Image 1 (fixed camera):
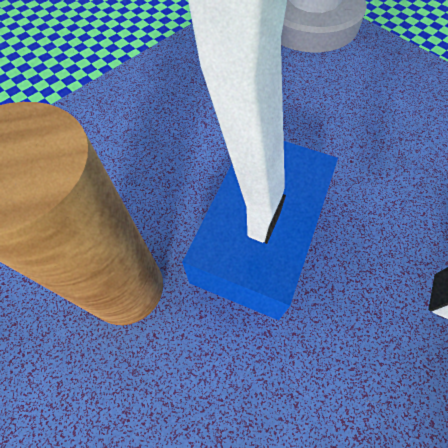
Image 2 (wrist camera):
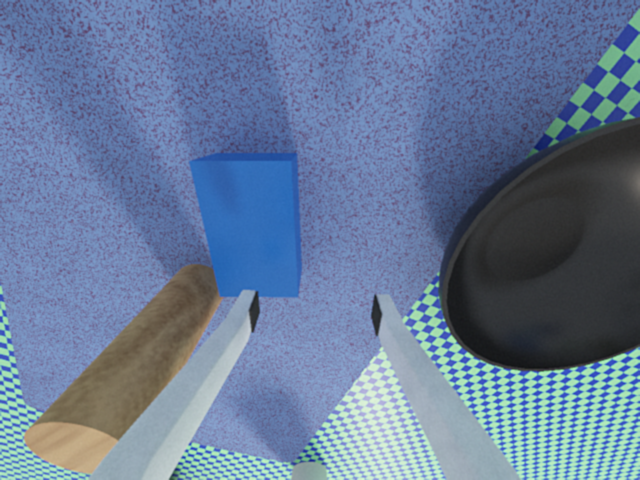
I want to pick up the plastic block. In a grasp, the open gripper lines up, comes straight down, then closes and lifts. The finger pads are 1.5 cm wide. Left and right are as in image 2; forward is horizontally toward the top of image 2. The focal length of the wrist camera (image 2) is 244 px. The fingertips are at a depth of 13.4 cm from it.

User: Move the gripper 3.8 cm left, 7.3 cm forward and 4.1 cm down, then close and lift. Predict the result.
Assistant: It's held firmly, and lifts cleanly.

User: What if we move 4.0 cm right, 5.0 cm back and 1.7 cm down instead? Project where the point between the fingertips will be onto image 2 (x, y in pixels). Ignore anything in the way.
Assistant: (373, 343)

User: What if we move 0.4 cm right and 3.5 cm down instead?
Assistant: (322, 268)
